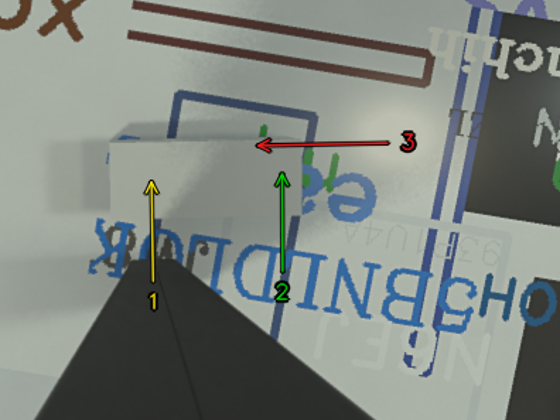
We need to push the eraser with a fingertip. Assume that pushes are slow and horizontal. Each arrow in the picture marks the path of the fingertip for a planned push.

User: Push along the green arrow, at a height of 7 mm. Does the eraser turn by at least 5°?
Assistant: Yes.
